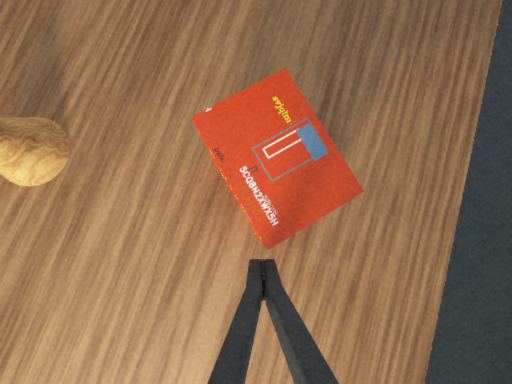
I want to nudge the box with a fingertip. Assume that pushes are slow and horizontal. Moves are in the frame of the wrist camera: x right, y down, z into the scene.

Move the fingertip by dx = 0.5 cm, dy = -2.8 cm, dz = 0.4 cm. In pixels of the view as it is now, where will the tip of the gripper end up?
(269, 224)

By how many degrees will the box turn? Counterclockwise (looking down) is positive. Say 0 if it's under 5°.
0
